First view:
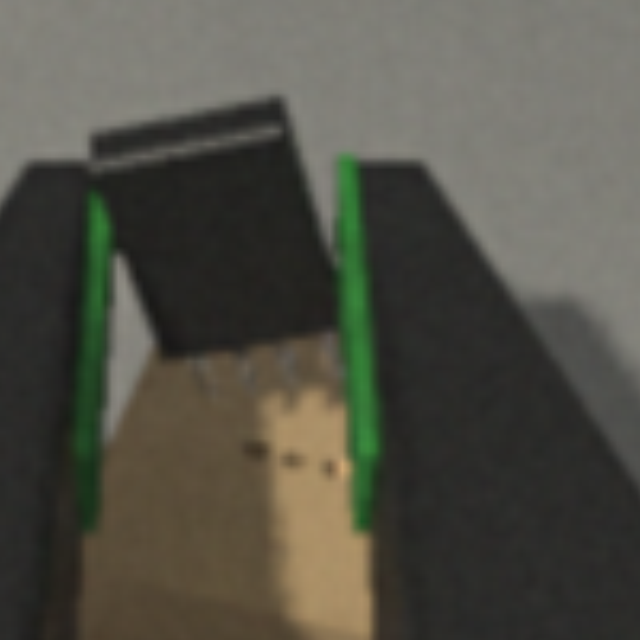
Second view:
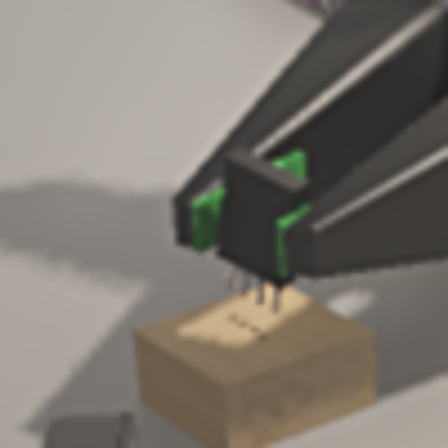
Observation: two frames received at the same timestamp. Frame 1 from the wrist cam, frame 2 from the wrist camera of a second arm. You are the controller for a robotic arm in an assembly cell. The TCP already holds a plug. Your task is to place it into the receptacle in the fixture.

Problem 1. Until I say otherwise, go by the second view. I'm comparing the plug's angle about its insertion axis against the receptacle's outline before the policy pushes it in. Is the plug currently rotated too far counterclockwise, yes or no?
Yes.
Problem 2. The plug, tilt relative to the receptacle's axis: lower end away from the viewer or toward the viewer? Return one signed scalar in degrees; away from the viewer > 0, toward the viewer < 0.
13
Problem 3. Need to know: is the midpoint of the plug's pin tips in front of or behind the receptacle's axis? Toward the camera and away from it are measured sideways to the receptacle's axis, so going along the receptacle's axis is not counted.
In front
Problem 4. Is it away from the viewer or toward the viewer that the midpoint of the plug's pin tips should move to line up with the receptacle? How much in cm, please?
0.44 cm away
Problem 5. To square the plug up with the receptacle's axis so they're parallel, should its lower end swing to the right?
Yes
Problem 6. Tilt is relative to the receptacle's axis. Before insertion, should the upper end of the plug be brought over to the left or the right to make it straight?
left
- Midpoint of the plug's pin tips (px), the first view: (272, 385)
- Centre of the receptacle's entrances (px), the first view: (316, 462)
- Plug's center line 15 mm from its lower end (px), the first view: (227, 254)
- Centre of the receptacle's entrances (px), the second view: (247, 326)
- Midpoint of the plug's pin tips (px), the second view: (252, 299)
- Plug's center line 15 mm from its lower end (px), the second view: (260, 229)
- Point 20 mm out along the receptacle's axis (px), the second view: (240, 224)
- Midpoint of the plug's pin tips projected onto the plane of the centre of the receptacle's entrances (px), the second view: (254, 335)
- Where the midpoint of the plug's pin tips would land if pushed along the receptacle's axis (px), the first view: (271, 440)
